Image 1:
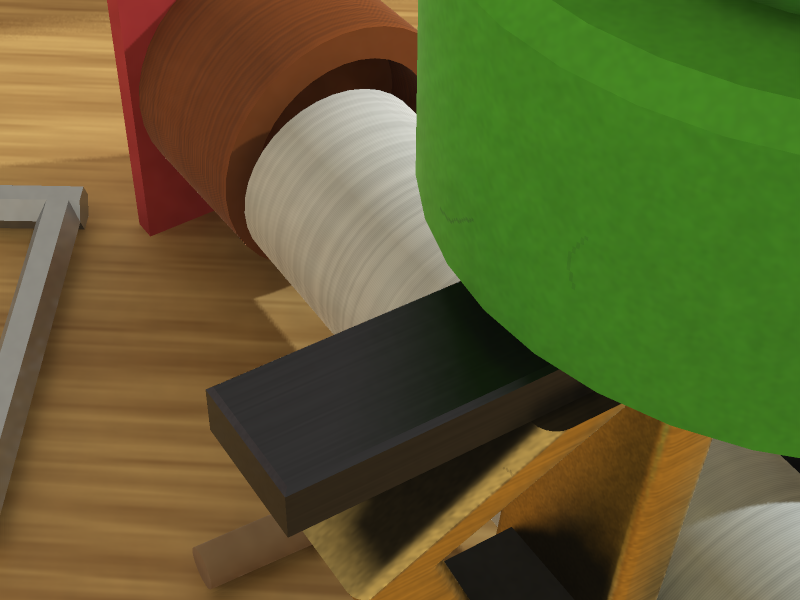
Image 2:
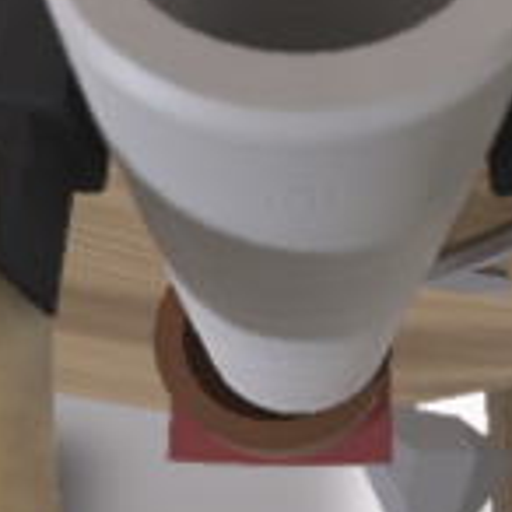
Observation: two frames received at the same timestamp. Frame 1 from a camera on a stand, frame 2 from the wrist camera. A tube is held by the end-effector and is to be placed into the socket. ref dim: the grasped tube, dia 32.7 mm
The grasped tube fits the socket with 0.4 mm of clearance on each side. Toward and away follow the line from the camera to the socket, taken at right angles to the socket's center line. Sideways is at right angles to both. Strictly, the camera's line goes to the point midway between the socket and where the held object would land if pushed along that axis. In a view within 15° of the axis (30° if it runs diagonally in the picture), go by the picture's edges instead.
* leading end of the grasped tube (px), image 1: [335, 178]
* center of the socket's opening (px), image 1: [346, 150]
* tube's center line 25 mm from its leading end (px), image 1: [419, 267]
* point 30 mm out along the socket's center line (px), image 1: [453, 251]
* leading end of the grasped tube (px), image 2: [297, 326]
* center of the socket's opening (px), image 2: [272, 336]
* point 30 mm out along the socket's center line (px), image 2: [259, 296]
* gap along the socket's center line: 4.3 mm
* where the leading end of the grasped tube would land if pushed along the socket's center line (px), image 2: [298, 331]
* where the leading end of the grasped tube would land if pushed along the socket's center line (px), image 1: [321, 165]
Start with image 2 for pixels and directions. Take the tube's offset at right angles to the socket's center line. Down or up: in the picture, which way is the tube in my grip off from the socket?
up
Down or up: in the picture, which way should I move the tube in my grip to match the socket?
down
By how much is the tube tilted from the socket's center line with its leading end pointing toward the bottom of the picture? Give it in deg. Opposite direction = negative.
0
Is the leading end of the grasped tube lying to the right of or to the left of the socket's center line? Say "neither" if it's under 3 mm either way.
right
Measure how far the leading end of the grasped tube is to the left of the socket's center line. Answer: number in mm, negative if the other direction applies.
-4.8
